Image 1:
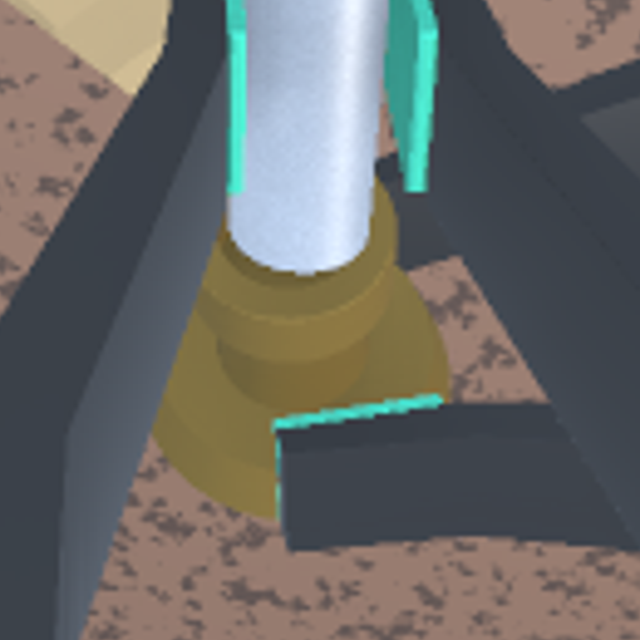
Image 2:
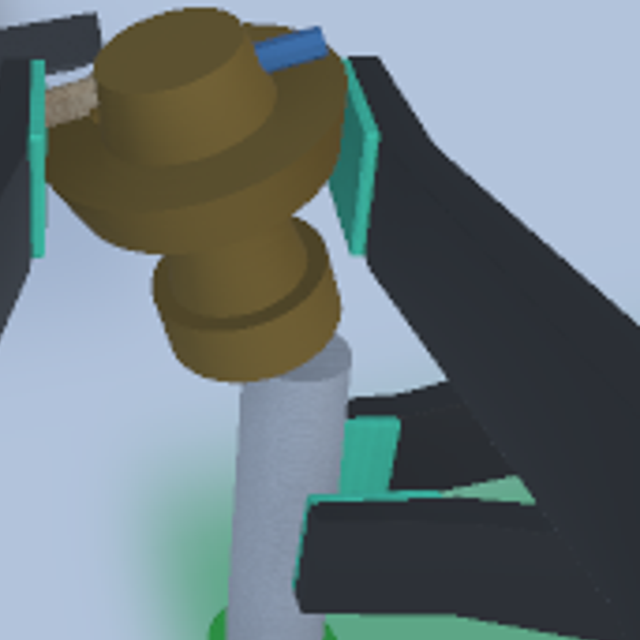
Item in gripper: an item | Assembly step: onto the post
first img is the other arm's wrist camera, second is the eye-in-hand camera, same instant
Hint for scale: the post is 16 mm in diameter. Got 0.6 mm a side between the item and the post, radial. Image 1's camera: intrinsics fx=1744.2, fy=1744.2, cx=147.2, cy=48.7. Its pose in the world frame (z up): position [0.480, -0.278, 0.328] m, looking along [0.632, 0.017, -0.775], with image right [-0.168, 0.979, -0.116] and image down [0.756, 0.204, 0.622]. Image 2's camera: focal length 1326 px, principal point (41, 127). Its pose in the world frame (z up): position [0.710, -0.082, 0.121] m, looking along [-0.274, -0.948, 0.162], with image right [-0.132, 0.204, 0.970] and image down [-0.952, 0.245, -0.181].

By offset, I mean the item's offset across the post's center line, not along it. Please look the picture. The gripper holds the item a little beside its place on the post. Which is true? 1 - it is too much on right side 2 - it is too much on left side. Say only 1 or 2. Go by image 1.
2

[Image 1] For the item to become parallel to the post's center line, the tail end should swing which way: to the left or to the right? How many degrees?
3° left

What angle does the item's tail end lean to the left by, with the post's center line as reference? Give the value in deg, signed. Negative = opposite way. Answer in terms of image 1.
-3

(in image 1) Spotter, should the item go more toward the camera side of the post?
Yes

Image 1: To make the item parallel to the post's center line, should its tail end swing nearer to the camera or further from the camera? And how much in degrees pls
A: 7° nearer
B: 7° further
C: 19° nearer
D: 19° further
C

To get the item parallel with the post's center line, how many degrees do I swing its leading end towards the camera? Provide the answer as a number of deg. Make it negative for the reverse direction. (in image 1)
-19
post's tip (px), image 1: (298, 226)
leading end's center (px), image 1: (288, 225)
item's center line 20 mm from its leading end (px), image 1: (291, 307)
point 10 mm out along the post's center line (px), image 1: (294, 291)
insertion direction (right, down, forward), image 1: [0.00, -0.83, -0.56]
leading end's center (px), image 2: (254, 320)
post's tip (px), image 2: (297, 350)
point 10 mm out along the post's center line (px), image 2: (302, 293)
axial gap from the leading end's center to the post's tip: 5.5 mm
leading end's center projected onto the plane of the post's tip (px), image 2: (252, 351)
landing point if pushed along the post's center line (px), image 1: (290, 189)
